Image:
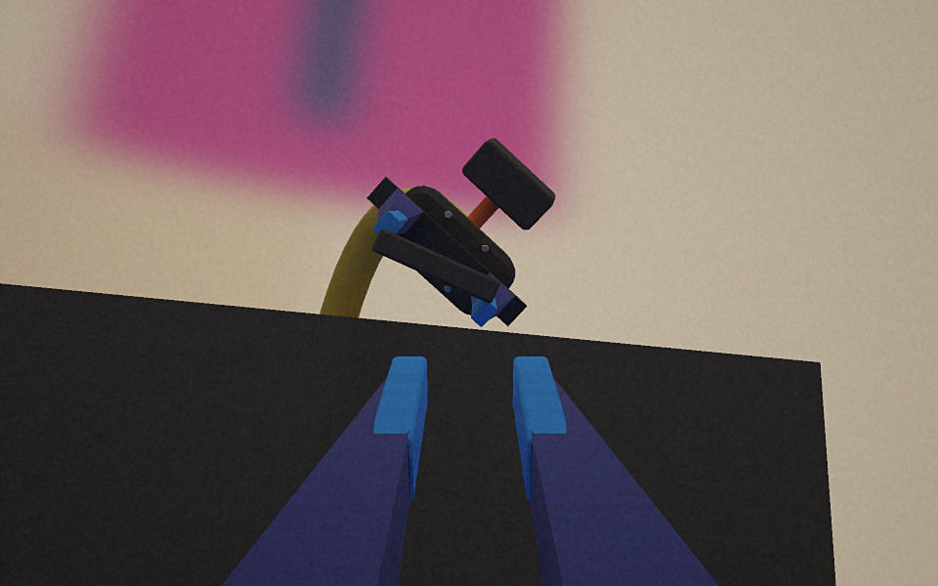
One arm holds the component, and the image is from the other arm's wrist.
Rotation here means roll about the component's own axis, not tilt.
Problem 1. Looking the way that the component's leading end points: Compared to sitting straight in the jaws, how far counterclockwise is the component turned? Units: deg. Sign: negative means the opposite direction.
-18

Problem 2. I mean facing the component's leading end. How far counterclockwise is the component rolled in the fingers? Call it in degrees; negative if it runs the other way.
18
